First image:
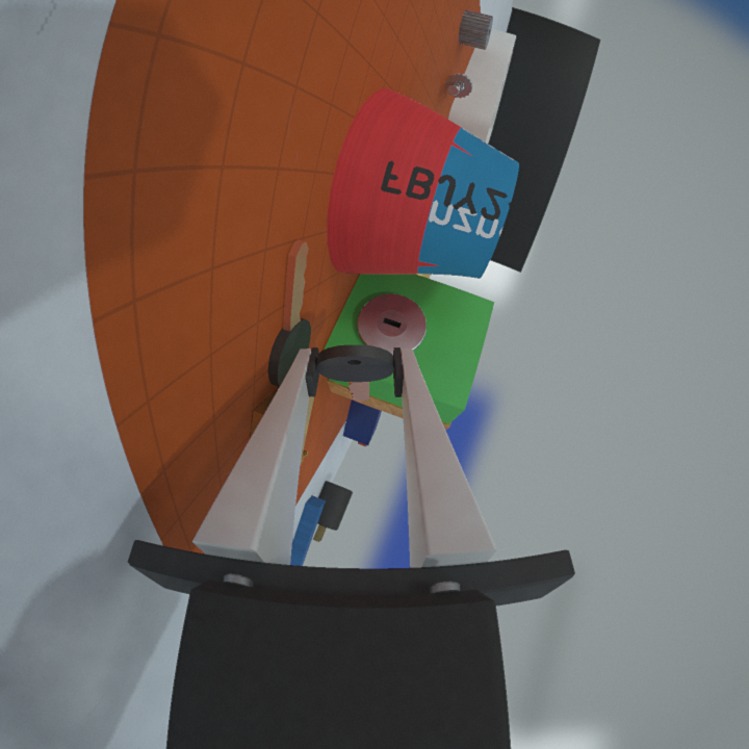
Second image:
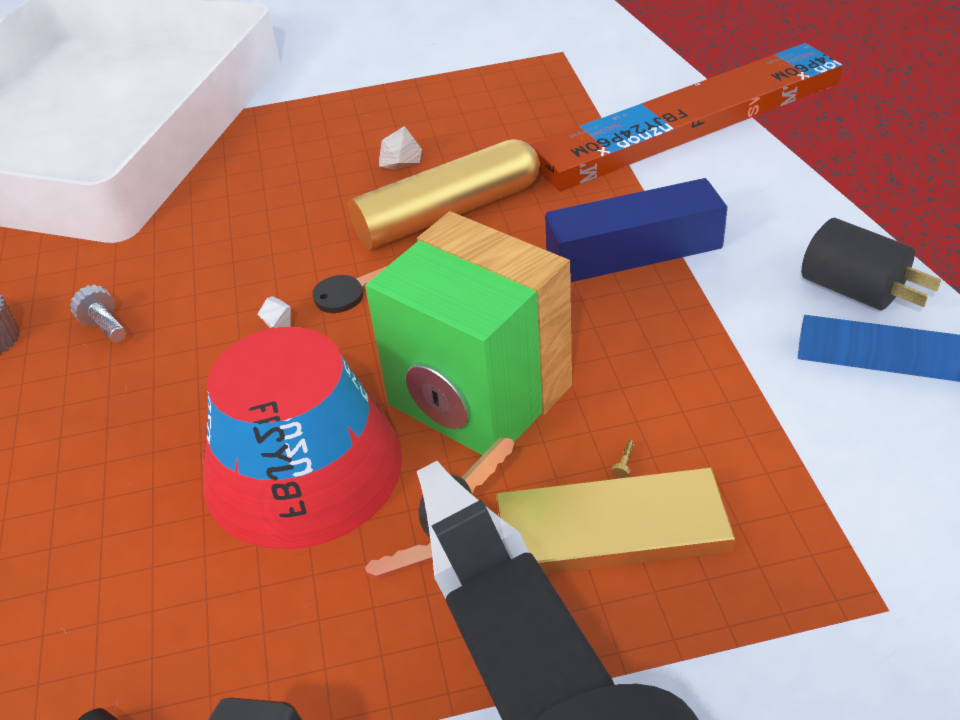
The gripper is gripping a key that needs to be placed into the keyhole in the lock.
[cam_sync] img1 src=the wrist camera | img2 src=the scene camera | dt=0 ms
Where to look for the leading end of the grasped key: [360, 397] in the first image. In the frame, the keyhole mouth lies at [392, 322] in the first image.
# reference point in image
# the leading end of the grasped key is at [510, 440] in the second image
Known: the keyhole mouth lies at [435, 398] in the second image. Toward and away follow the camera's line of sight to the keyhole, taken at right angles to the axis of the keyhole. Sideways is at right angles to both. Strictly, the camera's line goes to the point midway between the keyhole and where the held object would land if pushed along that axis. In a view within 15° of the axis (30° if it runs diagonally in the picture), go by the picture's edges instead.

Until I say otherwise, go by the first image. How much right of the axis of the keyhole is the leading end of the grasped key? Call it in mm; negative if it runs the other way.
-13
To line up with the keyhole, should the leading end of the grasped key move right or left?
Right
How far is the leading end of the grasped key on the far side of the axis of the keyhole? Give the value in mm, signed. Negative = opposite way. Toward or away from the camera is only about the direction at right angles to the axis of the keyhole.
-36
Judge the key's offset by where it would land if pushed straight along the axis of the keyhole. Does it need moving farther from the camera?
Yes.
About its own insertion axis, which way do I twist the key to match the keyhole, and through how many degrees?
Clockwise, through 21 degrees.
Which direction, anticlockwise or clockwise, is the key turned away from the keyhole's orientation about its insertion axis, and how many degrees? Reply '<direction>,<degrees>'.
anticlockwise,21
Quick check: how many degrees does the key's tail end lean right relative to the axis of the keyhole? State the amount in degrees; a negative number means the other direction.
0
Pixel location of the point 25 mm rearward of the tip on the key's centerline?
[357, 379]
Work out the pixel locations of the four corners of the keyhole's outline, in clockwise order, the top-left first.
[384, 317], [401, 323], [399, 328], [382, 322]
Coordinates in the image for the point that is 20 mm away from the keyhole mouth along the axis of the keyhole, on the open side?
[394, 300]
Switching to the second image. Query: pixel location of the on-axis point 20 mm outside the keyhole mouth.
[403, 429]
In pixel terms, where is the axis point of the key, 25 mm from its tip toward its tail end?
[470, 483]
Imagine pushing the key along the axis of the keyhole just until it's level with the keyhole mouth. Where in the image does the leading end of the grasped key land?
[512, 438]
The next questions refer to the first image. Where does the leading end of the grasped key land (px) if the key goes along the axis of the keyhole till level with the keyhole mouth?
[360, 398]
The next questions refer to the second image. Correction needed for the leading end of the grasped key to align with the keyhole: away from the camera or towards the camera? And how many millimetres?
20 mm away
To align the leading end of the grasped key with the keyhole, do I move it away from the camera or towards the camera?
Away
